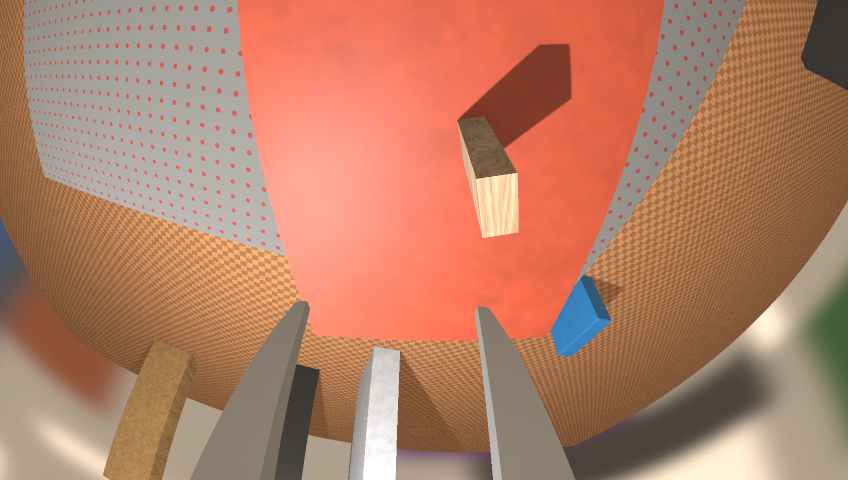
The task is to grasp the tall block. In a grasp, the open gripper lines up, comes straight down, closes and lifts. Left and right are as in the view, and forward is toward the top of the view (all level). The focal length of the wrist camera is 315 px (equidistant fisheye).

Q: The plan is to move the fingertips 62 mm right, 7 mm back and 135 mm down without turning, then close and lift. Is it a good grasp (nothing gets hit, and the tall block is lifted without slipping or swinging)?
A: Yes
